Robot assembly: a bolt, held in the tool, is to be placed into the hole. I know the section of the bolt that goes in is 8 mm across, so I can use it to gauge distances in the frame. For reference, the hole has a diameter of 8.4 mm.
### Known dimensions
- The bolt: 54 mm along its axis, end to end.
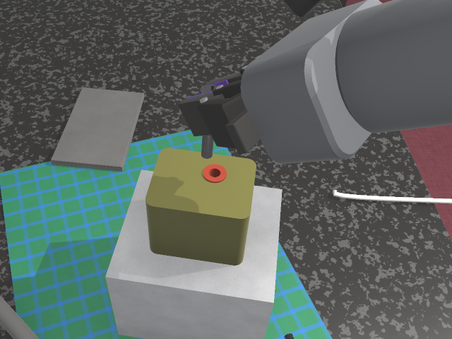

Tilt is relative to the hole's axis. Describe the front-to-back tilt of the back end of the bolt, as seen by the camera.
Leaning away from the camera
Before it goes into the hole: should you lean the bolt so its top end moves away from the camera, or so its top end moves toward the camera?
toward
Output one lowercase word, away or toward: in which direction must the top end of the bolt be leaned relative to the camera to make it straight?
toward
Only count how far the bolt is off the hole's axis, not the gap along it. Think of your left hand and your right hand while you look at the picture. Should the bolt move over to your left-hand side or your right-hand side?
It should move over to the right-hand side.
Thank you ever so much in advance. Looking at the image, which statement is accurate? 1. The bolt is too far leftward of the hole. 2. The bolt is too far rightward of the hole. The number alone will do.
1
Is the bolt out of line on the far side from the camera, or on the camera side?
On the camera side, 3.9 mm.
